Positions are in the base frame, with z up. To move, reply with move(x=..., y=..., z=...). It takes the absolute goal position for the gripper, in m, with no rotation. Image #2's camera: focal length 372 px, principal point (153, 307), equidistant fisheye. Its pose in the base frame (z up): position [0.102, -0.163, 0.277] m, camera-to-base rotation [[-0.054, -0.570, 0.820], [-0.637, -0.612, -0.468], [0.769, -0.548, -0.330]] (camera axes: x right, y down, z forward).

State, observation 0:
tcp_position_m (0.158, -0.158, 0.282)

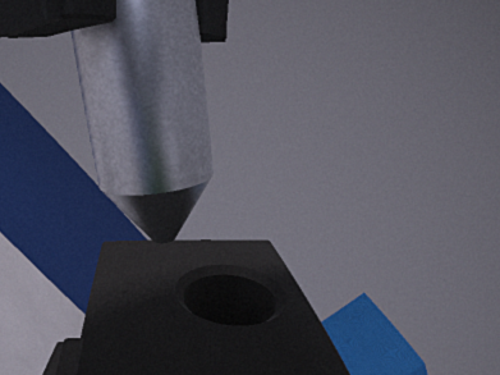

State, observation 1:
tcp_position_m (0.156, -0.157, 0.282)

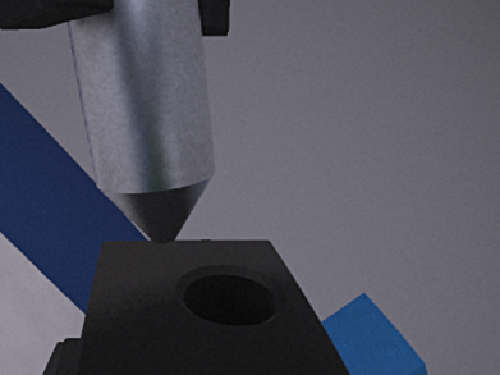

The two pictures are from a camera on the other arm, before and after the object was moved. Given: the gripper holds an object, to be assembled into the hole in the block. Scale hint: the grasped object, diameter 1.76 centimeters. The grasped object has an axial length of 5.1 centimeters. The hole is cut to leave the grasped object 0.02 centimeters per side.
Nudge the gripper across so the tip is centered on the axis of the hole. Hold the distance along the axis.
move(x=0.159, y=-0.165, z=0.292)
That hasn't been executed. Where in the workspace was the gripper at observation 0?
(0.158, -0.158, 0.282)
